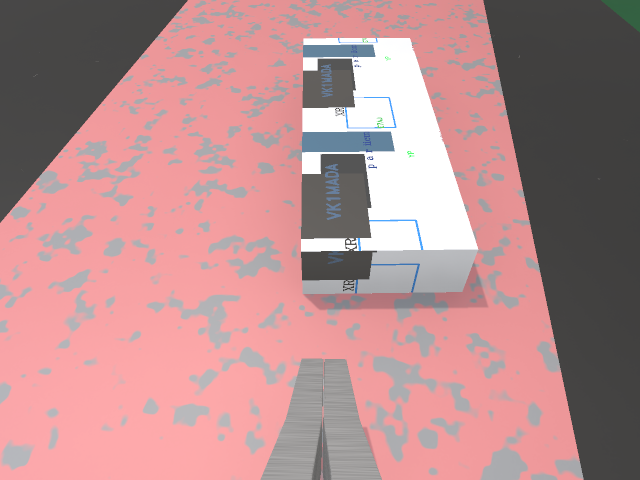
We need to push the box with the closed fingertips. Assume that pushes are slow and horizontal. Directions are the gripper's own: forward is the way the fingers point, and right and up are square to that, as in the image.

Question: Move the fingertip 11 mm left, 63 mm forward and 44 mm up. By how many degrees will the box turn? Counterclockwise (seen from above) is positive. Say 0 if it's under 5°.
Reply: -8
